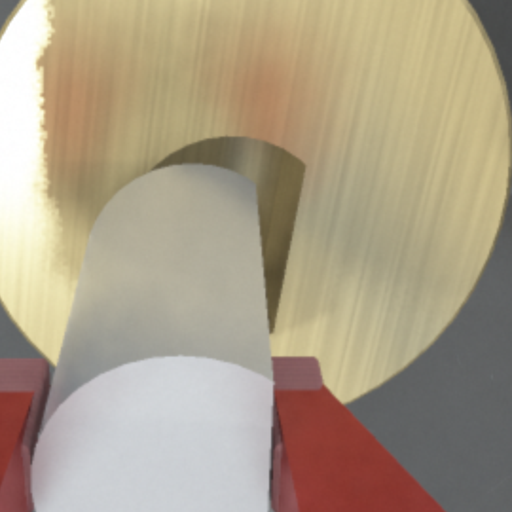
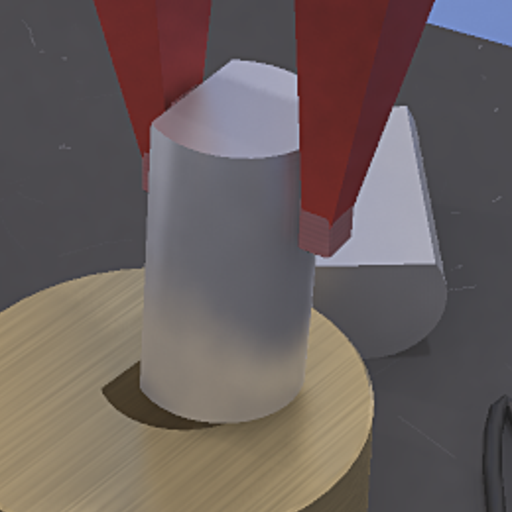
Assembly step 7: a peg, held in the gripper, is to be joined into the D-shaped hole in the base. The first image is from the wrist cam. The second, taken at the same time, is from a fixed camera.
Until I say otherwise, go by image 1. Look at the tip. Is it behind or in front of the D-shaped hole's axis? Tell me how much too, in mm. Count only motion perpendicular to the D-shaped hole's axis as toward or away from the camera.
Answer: behind, 3.1 mm

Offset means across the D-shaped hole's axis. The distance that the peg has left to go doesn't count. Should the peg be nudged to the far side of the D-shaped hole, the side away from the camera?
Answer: No

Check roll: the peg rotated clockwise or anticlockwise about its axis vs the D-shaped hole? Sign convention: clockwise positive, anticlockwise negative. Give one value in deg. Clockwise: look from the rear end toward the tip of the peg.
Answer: -8

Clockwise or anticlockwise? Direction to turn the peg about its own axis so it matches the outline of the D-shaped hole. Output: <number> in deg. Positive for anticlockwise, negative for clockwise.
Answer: -8

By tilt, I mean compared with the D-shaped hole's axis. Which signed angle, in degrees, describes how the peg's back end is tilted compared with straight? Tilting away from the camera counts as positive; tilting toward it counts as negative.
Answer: +2°

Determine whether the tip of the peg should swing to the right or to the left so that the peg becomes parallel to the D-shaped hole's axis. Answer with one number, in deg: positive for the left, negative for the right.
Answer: +2
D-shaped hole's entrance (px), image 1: (228,244)
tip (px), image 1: (191,268)
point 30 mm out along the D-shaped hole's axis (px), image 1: (235,315)
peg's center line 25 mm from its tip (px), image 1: (188,335)
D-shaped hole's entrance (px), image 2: (185,373)
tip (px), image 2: (219,368)
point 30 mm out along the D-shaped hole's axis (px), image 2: (185,262)
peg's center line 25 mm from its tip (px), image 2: (226,274)
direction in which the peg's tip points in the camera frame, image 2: [-0.15, 0.81, 0.57]
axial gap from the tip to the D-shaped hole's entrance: 1.5 mm
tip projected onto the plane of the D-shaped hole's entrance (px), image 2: (219,374)
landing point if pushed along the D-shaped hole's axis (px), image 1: (191,265)
